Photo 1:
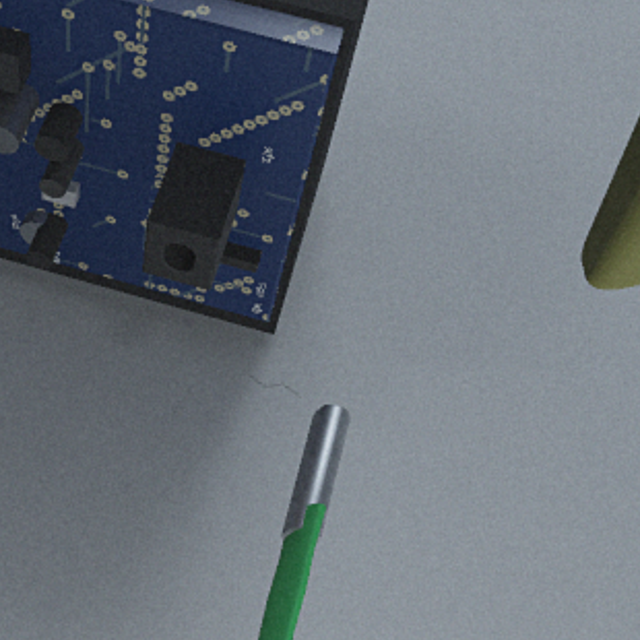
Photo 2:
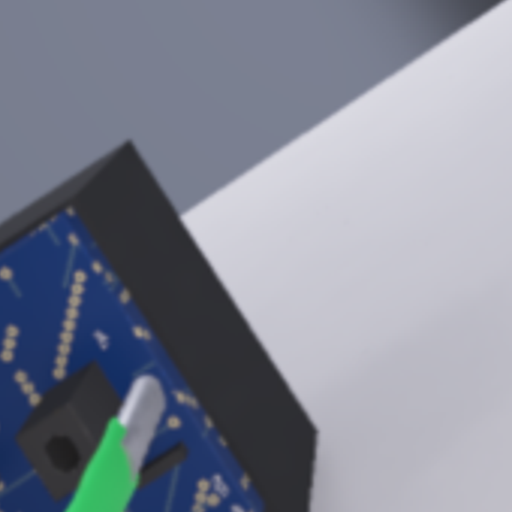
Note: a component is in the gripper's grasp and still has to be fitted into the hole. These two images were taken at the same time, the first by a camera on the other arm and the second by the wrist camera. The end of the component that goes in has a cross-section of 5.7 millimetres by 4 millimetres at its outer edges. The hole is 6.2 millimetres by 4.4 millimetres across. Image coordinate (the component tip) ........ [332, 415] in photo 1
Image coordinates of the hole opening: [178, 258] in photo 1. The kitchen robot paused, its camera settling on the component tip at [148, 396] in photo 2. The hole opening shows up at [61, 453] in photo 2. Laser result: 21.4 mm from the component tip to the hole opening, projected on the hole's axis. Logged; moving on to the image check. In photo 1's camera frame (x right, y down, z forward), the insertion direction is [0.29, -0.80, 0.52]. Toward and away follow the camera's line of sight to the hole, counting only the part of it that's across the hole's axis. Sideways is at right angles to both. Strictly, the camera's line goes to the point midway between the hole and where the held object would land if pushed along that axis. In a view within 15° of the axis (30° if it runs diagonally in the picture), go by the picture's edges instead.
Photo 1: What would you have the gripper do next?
Roll the component 17.2 degrees anticlockwise, as seen from its tail end. Shift the component 25.3 mm to the left and 7.1 mm away from the viewer. Then guide it straight in.
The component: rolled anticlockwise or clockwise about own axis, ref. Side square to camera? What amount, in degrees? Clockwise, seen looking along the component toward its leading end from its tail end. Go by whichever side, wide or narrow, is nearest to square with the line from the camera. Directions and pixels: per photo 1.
20.3 degrees clockwise
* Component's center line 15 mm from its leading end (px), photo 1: [305, 520]
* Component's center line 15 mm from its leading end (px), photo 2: [122, 455]
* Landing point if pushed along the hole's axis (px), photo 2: [178, 330]
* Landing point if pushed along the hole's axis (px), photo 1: [365, 282]
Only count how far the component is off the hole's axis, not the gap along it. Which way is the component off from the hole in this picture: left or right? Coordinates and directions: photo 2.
right
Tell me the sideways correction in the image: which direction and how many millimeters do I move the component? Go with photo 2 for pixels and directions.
Left, 7.4 mm
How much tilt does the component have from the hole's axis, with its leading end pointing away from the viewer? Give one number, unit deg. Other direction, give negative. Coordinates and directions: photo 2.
0.0
